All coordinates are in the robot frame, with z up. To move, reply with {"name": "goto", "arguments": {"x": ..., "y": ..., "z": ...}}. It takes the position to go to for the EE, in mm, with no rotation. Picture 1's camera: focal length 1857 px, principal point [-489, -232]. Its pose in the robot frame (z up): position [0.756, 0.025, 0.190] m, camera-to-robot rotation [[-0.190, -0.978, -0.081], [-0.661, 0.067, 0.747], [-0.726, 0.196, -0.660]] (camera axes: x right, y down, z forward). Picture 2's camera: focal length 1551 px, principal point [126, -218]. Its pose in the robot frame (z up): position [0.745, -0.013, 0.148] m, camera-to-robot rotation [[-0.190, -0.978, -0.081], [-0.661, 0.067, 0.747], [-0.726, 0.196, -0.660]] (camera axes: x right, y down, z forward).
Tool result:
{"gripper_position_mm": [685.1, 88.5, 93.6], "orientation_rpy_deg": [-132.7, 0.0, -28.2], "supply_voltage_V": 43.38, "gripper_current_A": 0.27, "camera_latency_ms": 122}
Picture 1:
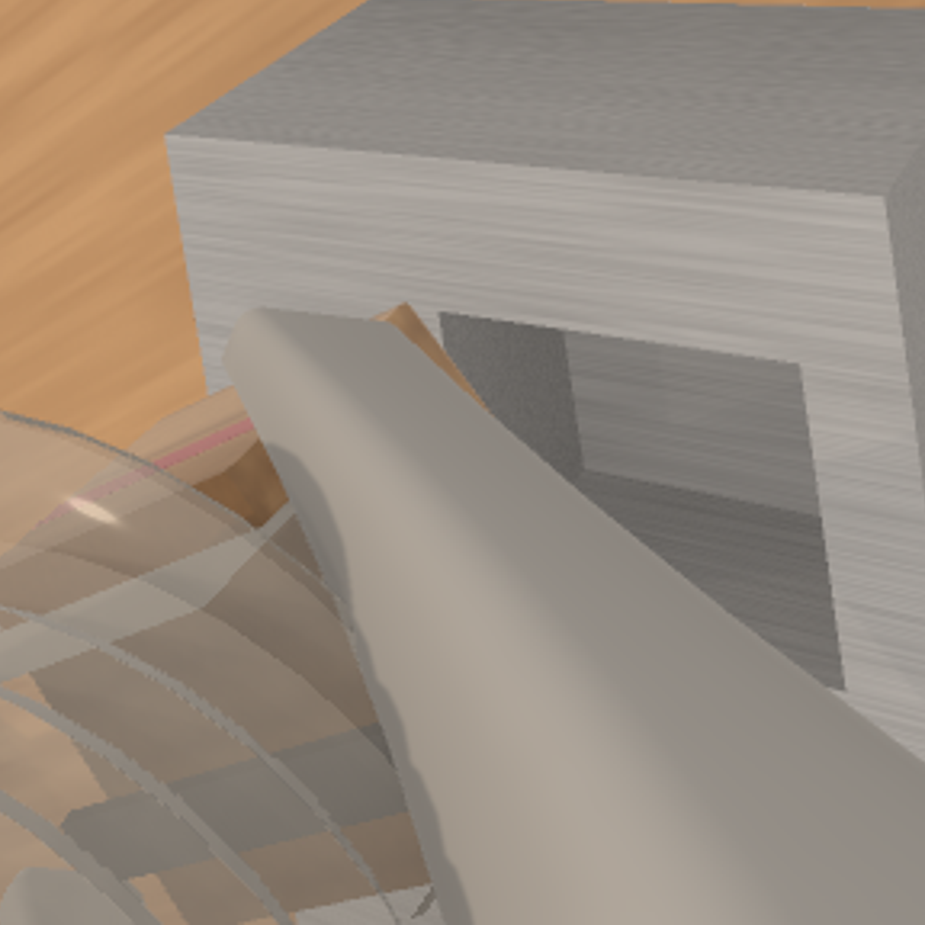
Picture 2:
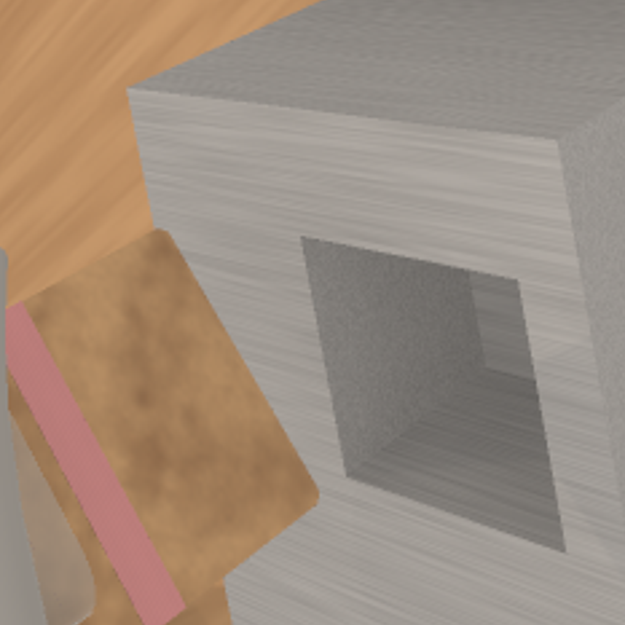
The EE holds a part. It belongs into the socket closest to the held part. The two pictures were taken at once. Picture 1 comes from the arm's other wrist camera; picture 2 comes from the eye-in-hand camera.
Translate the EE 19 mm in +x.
{"name": "goto", "arguments": {"x": 704.1, "y": 88.5, "z": 93.6}}
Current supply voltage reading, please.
43.38 V
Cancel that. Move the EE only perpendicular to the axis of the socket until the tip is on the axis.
{"name": "goto", "arguments": {"x": 676.8, "y": 81.4, "z": 93.6}}
